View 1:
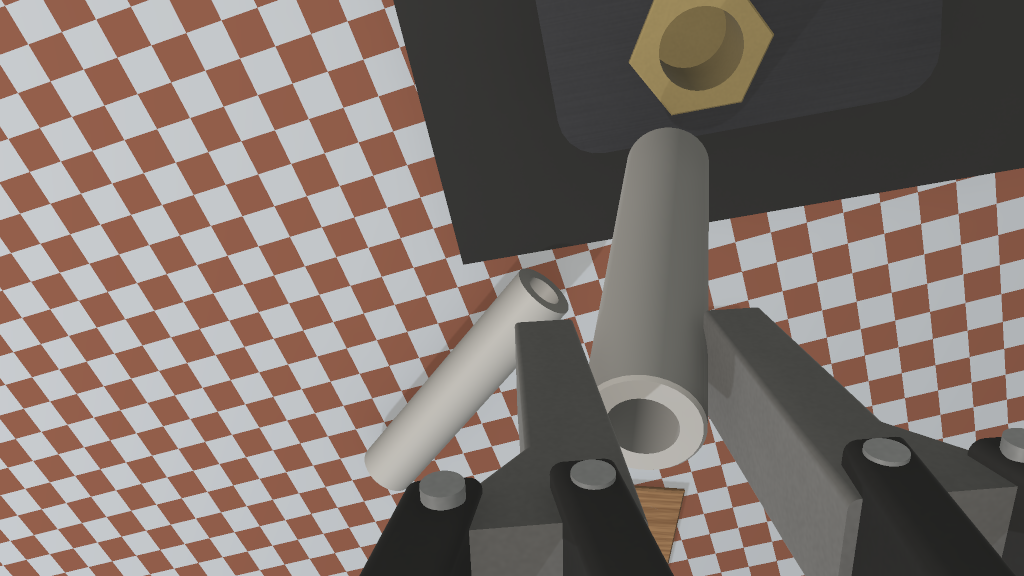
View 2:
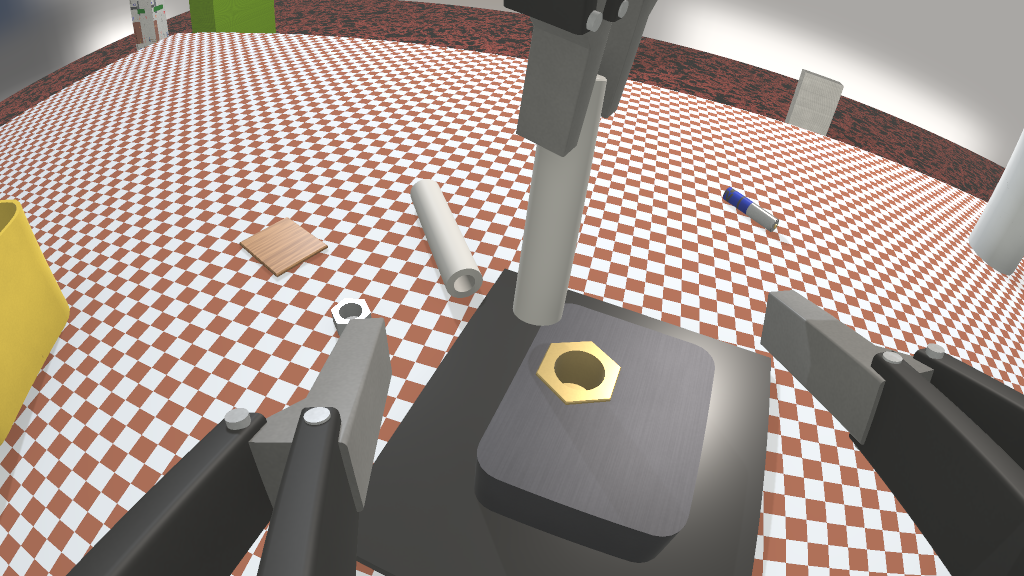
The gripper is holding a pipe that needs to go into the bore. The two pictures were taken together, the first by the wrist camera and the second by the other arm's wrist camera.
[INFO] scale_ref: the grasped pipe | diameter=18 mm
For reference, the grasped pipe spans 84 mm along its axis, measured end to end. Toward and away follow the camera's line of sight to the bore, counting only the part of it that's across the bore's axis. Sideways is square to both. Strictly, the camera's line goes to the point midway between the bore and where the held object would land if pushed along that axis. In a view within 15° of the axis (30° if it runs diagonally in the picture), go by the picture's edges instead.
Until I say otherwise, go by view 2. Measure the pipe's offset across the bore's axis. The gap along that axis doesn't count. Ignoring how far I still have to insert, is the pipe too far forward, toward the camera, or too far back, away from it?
It's too far back.
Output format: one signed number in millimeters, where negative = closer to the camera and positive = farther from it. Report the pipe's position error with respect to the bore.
14.2
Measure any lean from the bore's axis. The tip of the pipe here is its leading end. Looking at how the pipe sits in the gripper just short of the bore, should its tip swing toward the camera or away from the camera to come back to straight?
Its tip should swing 11° away from the camera.
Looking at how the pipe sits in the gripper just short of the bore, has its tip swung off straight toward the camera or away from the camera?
Its tip has swung 11° toward the camera.
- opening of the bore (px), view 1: (701, 49)
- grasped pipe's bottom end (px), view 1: (667, 165)
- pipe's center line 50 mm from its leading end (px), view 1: (655, 290)
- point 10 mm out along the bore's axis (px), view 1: (709, 61)
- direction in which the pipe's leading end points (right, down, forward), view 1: [0.19, -0.55, 0.81]
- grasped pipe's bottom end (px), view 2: (537, 311)
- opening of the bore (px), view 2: (579, 369)
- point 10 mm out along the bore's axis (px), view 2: (585, 351)
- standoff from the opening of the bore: 9.6 mm
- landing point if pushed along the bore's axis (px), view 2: (534, 329)
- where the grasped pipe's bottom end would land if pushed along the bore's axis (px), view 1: (661, 150)
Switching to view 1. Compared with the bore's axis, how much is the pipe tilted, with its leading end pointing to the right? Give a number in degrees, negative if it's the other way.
+11
